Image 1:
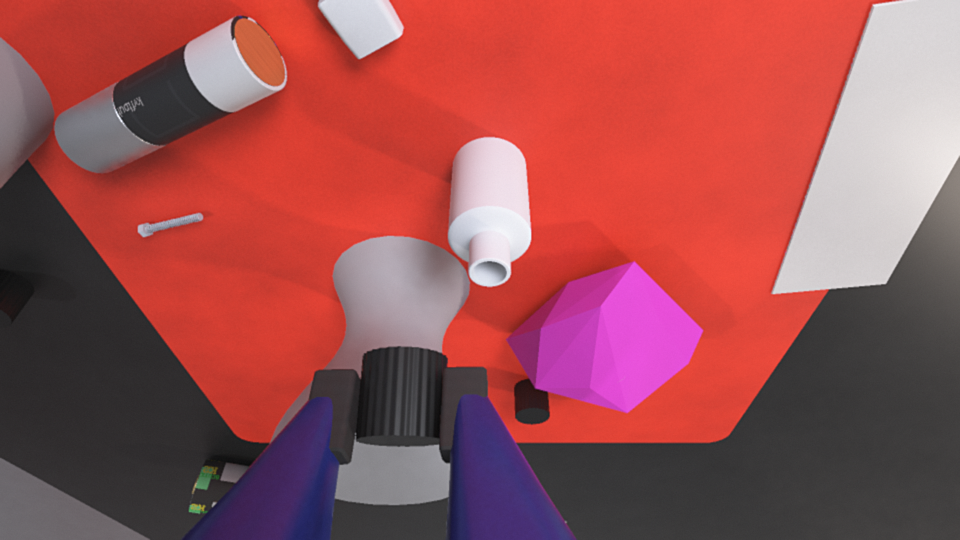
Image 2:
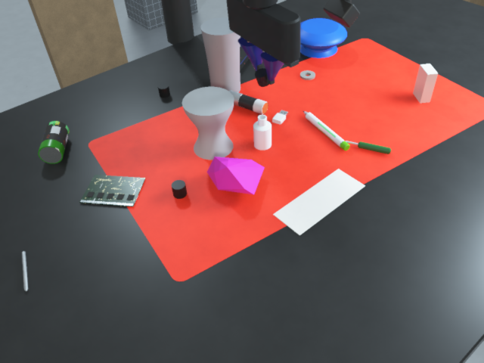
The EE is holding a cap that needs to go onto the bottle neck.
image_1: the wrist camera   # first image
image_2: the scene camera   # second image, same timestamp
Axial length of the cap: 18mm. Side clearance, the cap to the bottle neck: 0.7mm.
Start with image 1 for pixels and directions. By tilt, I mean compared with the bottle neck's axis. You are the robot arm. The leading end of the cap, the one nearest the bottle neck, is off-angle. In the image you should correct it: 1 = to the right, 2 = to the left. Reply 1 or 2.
1

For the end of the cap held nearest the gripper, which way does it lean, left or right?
right

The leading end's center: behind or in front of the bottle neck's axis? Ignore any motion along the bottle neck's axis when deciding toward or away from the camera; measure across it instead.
In front

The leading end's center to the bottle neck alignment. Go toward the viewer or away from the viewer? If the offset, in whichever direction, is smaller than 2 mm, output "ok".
Away

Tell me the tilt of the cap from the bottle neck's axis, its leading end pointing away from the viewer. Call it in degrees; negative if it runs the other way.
-18

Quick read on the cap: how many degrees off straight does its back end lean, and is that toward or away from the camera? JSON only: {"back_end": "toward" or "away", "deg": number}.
{"back_end": "away", "deg": 18}
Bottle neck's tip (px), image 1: (489, 273)
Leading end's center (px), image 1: (405, 358)
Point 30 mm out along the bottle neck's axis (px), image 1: (489, 360)
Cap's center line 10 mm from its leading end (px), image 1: (403, 404)
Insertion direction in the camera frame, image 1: [0.01, -0.74, 0.68]
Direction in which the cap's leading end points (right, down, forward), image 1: [0.00, -0.91, 0.41]
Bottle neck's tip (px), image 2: (262, 117)
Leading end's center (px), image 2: (264, 82)
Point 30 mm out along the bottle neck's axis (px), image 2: (261, 99)
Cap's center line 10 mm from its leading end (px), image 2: (262, 77)
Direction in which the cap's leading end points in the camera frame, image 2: [0.29, 0.56, 0.78]
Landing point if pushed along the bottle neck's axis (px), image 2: (264, 107)
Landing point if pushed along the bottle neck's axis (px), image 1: (420, 229)
